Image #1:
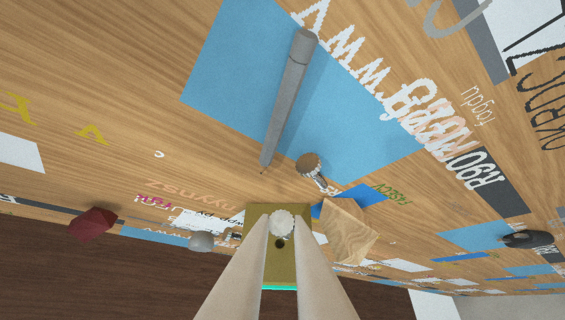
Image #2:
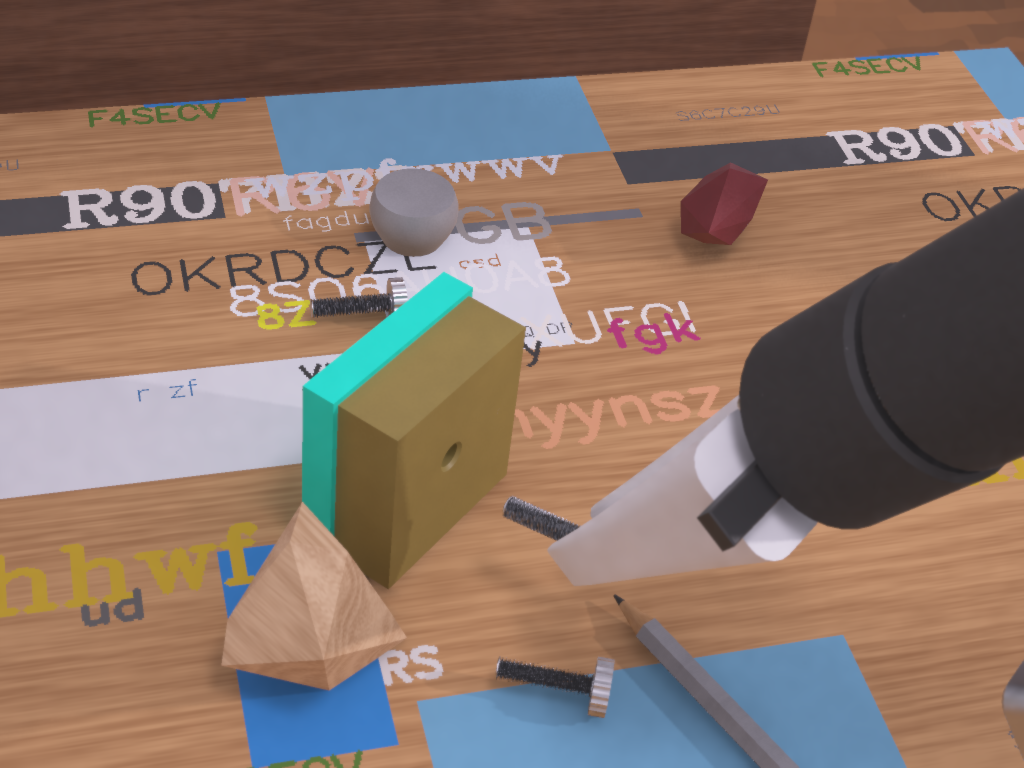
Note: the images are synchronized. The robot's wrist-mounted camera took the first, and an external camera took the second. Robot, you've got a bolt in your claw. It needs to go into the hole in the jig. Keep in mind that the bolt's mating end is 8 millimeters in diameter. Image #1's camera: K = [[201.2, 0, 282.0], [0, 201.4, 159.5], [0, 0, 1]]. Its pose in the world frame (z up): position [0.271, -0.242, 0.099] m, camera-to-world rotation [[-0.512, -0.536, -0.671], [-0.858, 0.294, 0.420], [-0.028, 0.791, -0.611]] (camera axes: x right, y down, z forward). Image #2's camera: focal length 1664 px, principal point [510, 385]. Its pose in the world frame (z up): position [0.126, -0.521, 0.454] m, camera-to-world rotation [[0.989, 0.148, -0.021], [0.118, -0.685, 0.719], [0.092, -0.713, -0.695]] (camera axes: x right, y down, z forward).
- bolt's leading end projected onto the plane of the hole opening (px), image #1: [287, 244]
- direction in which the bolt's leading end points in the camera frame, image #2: [-0.86, -0.36, 0.36]
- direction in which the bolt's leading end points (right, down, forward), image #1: [0.12, 0.55, 0.83]
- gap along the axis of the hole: 28.3 mm

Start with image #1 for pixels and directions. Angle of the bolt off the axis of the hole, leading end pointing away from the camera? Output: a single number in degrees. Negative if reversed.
4

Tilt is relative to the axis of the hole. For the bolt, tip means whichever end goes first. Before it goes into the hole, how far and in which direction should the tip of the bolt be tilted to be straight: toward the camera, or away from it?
4° toward the camera
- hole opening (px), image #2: [451, 456]
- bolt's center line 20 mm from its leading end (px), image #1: [283, 229]

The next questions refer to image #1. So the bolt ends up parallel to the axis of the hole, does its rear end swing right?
yes
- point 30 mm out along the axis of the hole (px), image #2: [523, 499]
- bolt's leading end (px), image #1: [286, 235]

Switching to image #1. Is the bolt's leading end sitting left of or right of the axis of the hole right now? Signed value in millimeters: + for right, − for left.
6.7

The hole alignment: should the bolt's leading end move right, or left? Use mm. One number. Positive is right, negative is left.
-6.7

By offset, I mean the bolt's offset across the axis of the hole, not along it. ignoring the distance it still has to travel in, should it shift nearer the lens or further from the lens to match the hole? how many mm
further from the lens, 2.5 mm
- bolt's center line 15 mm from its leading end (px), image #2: [547, 524]
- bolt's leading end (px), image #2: [507, 506]
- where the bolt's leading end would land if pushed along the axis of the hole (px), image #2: [439, 465]
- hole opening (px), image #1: [279, 242]
